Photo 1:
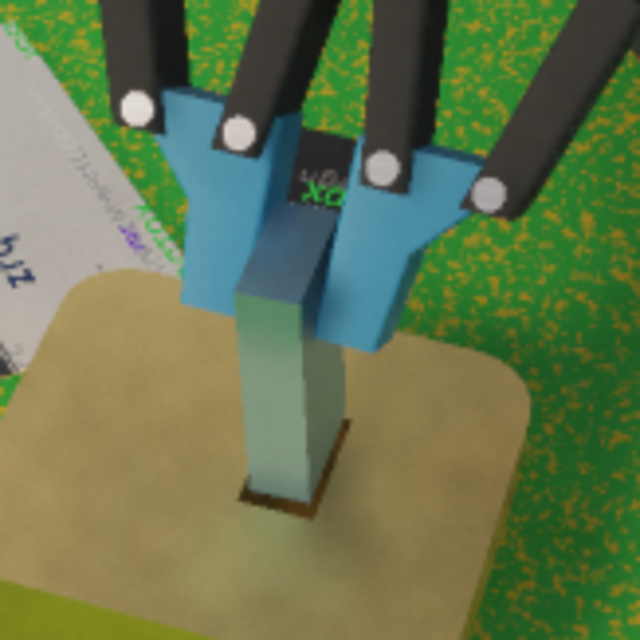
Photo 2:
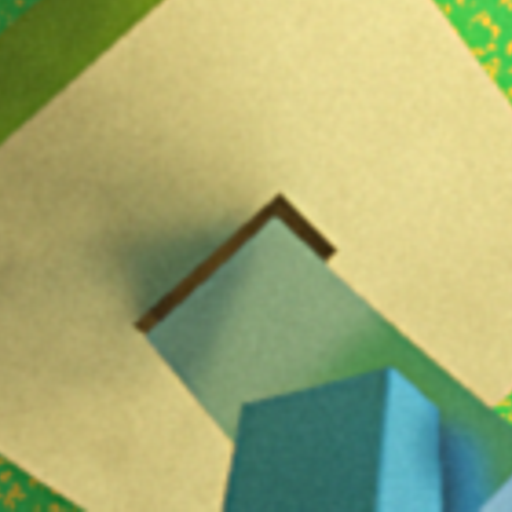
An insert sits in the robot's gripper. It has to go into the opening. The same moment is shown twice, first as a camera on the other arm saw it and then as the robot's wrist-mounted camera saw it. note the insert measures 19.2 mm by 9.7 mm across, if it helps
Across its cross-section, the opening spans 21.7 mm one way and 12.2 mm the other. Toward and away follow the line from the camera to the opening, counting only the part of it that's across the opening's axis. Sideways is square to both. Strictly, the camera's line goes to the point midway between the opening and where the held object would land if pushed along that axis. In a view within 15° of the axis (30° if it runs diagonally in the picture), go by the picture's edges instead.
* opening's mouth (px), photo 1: [295, 459]
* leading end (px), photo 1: [298, 450]
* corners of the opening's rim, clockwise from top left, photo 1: [278, 401], [352, 419], [313, 520], [237, 500]
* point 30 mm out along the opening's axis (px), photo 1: [305, 323]
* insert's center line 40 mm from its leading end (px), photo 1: [288, 265]
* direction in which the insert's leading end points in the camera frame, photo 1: [0.07, 0.62, 0.78]
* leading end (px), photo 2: [233, 299]
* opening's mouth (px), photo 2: [238, 288]
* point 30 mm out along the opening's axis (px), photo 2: [380, 447]
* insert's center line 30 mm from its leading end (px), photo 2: [395, 463]
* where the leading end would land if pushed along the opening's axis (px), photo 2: [230, 295]
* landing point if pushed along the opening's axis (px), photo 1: [298, 454]

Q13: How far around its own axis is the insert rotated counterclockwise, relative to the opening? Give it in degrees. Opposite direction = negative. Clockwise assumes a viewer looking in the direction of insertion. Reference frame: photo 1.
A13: -1

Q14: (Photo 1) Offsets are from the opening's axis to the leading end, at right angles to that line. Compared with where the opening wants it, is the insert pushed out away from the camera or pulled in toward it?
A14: Pushed out

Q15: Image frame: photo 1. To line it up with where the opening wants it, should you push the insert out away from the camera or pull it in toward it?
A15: Pull in

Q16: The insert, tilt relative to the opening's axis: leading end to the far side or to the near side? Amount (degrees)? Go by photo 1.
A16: far side, 1°

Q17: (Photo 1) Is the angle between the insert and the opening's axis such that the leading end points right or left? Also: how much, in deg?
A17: right, 5°

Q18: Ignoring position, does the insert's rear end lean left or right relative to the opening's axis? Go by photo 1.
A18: left

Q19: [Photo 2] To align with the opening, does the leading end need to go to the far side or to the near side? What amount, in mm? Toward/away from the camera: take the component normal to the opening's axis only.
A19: 0 mm
